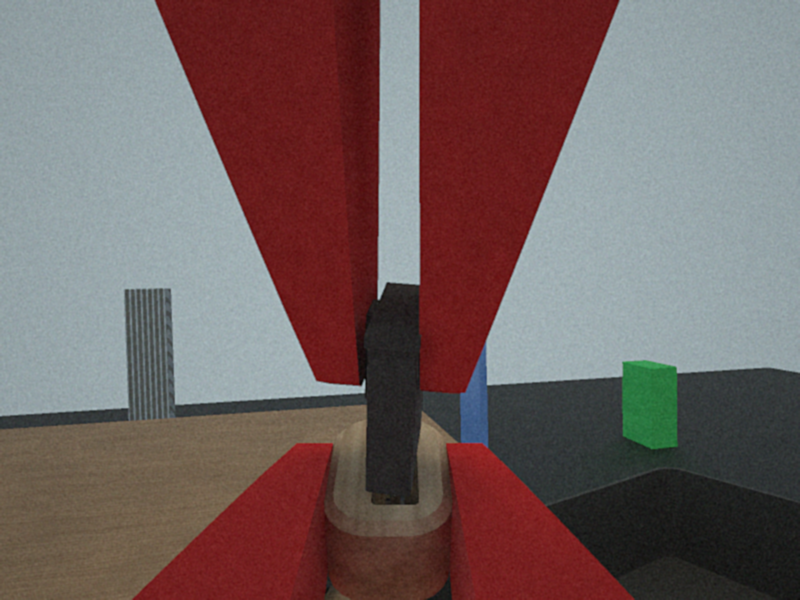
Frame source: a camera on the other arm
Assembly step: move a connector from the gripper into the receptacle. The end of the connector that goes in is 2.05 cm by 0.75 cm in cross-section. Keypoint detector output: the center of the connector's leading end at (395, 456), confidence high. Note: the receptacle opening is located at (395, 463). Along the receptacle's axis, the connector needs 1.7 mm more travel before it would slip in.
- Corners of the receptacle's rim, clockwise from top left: (375, 429), (416, 429), (419, 505), (370, 505)
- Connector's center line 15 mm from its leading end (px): (398, 383)
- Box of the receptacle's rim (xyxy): [370, 429, 419, 505]
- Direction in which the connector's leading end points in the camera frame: [-0.04, 0.92, 0.38]
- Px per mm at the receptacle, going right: 5.6
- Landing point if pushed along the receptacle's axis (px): (395, 464)

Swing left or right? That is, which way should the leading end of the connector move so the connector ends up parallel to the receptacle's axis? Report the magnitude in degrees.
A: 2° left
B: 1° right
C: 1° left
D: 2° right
D

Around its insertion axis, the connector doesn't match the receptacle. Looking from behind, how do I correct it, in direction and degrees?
Counter-clockwise by 7°

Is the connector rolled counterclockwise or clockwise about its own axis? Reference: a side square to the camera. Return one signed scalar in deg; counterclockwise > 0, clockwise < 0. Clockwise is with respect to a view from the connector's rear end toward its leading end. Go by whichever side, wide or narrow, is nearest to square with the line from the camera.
-6
